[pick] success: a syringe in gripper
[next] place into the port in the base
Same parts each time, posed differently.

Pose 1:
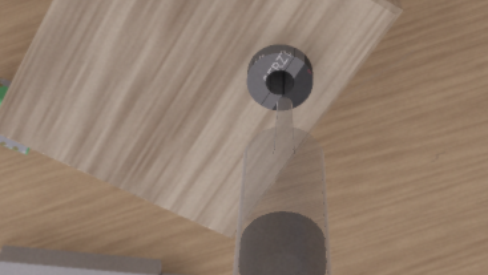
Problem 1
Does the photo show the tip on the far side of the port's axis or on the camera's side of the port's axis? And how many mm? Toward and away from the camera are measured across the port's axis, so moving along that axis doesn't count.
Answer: 0.0 mm
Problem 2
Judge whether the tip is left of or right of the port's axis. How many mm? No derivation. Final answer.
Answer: 1.2 mm right
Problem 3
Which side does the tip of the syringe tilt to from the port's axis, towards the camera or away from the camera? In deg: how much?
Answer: 0°
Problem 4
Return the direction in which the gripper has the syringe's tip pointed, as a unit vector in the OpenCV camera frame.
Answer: [-0.04, -0.53, 0.85]

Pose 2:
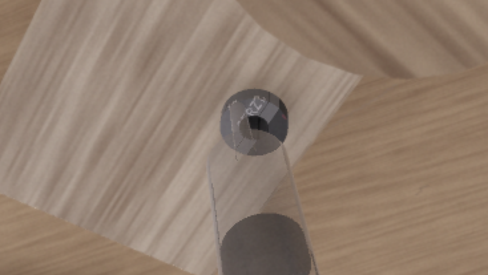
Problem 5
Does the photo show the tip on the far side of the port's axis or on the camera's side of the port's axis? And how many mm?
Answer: 6.0 mm to the camera's side
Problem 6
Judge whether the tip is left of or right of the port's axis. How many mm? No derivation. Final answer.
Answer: 4.4 mm left
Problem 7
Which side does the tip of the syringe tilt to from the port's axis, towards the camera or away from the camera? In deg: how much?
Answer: 1° away
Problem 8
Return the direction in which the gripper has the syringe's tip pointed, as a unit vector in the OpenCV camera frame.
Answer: [-0.20, -0.51, 0.84]

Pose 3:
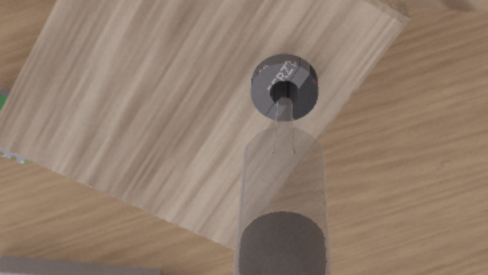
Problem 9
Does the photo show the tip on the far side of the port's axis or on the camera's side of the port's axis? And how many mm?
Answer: 0.0 mm
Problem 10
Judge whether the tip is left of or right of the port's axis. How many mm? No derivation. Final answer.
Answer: 0.0 mm
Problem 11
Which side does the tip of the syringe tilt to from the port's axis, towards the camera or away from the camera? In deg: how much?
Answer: 0°
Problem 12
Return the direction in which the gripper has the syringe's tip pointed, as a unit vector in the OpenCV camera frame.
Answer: [-0.04, -0.53, 0.85]

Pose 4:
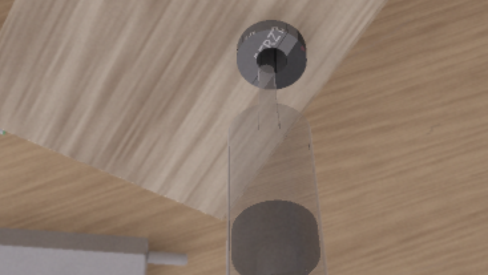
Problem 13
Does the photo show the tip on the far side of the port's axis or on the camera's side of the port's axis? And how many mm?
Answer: 0.2 mm to the far side
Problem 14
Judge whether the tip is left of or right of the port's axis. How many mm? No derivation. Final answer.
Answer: 1.3 mm left
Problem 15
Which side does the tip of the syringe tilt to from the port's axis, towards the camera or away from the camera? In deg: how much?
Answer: 4° towards
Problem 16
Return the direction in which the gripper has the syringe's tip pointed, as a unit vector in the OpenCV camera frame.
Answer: [-0.10, -0.62, 0.78]

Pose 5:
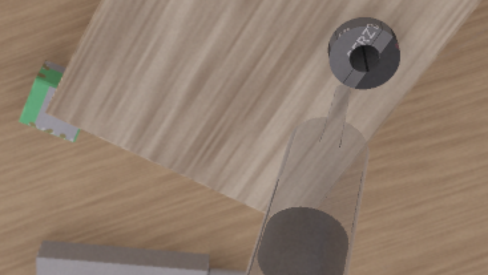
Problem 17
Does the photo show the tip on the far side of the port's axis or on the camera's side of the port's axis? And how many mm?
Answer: 7.2 mm to the far side
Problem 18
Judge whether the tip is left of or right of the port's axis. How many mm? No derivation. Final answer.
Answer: 6.2 mm left
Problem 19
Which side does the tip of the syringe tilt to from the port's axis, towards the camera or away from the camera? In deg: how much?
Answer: 1° towards
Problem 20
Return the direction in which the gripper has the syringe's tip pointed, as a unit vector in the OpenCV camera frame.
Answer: [0.15, -0.56, 0.81]

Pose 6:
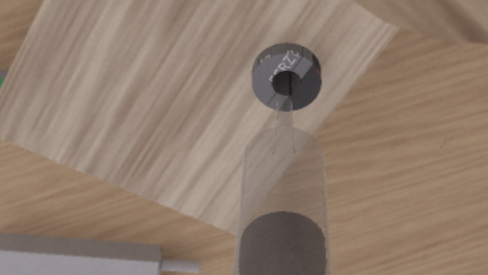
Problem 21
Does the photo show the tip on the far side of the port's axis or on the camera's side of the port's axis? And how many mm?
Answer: 4.7 mm to the far side
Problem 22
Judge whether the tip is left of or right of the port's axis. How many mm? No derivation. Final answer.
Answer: 0.6 mm left
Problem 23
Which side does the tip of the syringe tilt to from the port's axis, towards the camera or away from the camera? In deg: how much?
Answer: 4° away
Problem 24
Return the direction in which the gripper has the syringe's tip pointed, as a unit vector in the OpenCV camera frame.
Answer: [-0.04, -0.53, 0.85]

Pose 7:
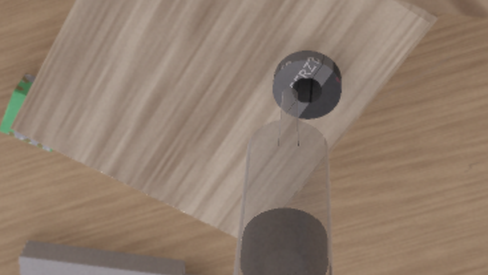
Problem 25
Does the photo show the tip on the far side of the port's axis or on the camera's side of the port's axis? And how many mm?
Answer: 0.0 mm
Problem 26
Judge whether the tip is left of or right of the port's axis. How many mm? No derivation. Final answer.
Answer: 3.9 mm left
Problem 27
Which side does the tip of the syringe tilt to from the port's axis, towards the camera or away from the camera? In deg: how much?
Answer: 1° towards
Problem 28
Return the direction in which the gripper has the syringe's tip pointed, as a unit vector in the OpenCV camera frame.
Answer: [-0.02, -0.55, 0.83]

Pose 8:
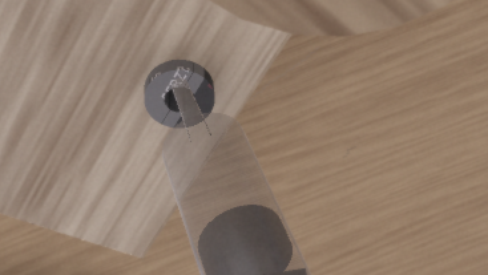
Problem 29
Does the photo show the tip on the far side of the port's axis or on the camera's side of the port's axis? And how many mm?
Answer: 7.6 mm to the camera's side
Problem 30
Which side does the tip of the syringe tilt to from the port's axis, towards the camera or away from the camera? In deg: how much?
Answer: 3° towards
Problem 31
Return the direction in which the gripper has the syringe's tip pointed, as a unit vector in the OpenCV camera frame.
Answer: [-0.36, -0.57, 0.73]
